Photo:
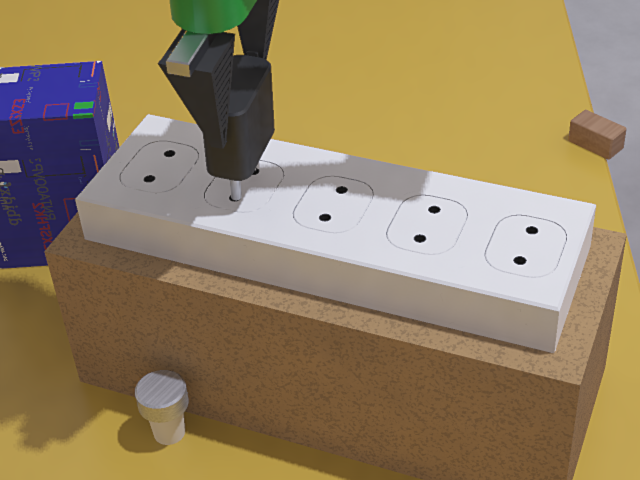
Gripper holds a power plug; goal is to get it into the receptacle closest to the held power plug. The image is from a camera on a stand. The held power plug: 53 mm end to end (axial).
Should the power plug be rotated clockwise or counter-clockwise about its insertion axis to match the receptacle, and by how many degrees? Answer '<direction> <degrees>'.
clockwise 5
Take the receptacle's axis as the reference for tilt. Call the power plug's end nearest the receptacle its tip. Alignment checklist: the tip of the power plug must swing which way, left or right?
right
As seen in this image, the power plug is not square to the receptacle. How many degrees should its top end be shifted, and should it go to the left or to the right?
2 degrees, to the left
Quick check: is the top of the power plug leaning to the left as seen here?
No.
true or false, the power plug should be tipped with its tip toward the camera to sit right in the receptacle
true
